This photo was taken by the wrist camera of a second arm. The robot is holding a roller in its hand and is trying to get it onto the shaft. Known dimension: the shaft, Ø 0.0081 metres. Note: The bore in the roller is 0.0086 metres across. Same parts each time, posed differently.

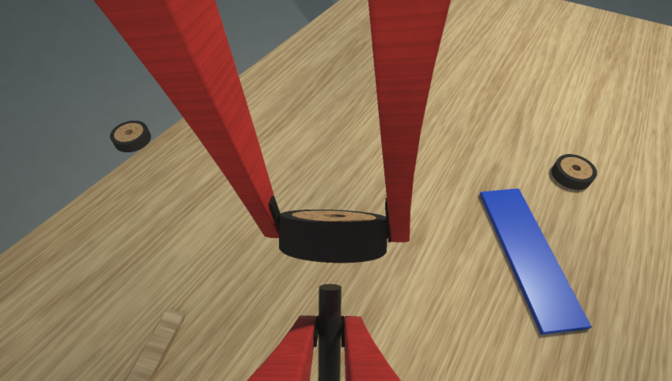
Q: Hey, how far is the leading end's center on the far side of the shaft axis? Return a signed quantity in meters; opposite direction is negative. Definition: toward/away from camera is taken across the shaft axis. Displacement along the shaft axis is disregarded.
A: 0.0054
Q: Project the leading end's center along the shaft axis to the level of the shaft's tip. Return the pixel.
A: [332, 282]

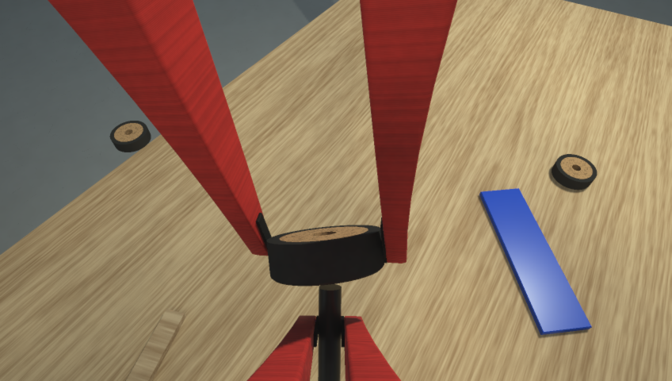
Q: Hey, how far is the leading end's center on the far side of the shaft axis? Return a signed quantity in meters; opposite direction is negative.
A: -0.0031
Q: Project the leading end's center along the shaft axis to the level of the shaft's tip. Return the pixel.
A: [327, 289]

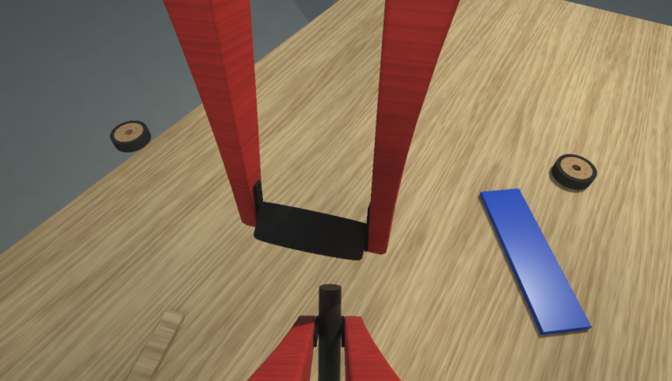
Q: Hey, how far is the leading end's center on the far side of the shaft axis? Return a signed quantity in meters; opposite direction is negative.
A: 0.0014
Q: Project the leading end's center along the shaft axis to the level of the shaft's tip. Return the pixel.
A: [307, 286]

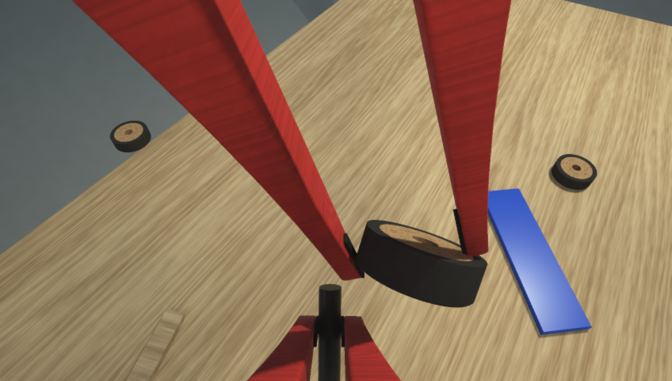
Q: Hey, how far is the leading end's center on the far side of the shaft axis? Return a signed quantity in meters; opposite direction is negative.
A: -0.0096
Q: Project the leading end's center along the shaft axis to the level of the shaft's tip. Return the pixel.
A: [412, 298]

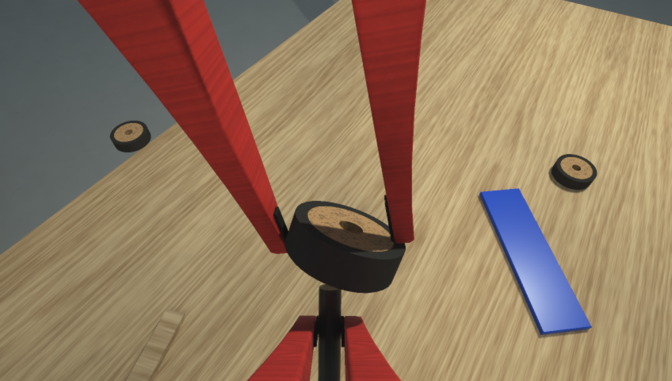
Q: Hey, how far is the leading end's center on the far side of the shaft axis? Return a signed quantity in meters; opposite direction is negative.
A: -0.0024
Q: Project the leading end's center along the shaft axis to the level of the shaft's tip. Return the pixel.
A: [338, 289]

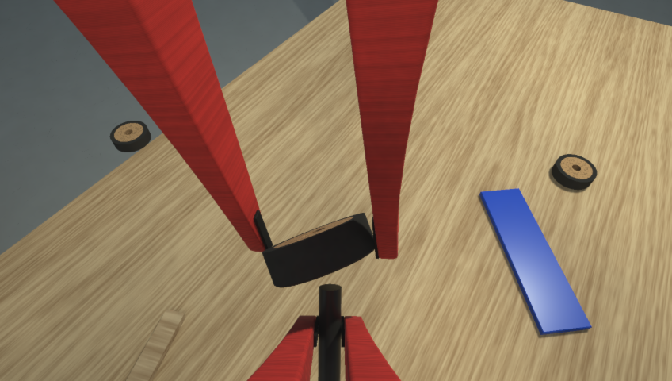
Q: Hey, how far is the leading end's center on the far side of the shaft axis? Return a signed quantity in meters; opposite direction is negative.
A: 0.0027
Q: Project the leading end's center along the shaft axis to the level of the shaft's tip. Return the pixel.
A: [326, 284]

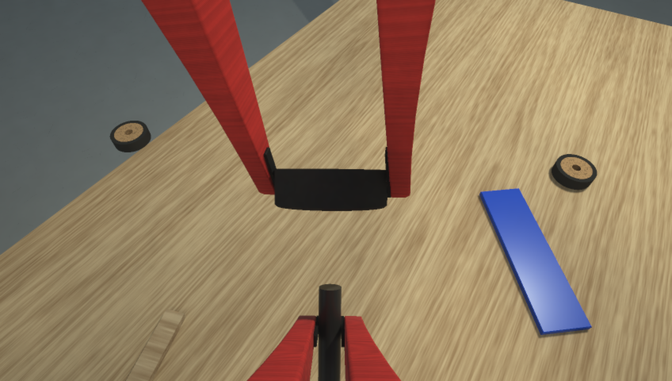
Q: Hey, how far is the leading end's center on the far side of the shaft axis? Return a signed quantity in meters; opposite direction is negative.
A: 0.0000
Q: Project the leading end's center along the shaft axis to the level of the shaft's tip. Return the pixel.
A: [330, 287]
